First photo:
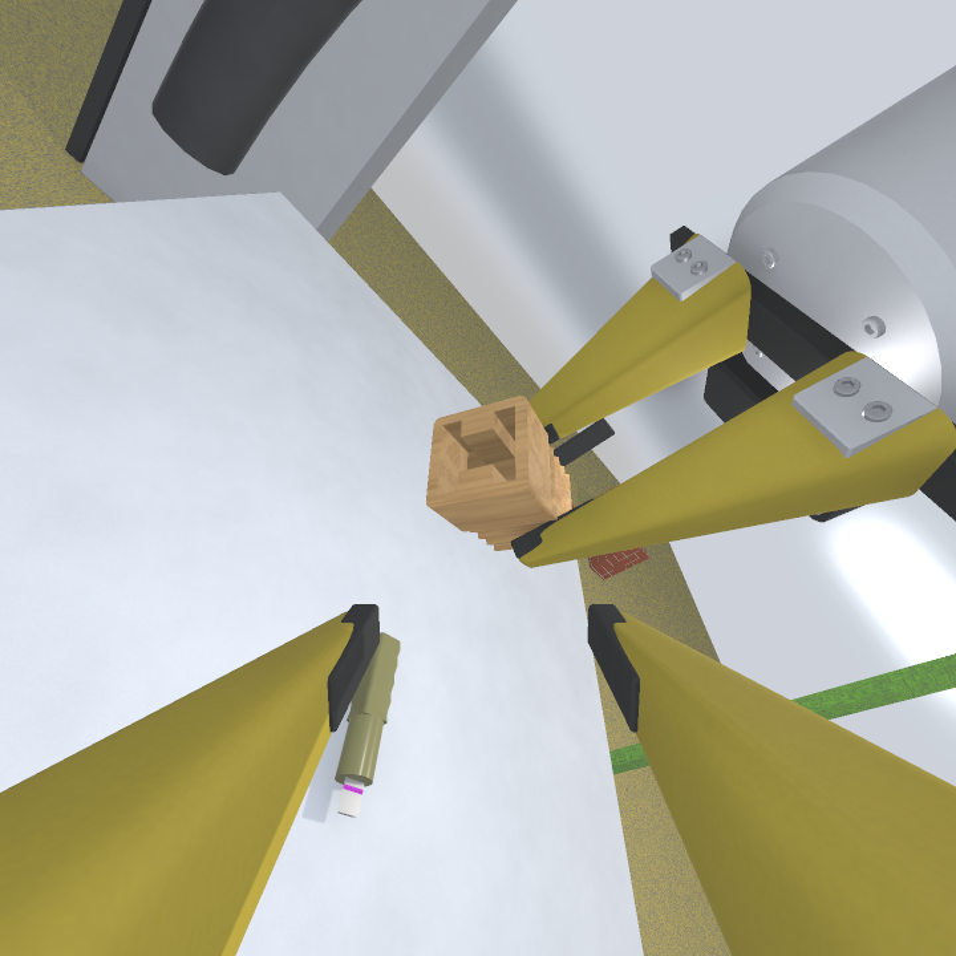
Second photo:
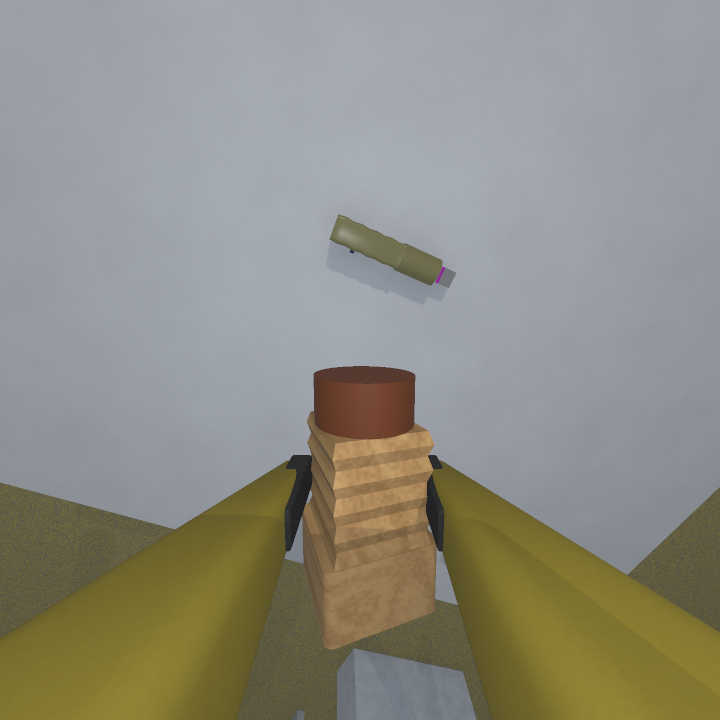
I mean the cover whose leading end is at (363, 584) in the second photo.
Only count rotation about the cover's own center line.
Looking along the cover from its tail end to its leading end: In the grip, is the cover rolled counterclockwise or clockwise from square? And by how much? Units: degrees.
Counterclockwise, 21°

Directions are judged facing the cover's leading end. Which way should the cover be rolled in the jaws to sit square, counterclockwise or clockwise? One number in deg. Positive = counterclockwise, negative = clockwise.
21

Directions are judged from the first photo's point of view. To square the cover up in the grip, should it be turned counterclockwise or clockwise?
Counterclockwise

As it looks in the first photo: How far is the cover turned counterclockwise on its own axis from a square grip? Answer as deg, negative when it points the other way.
-21
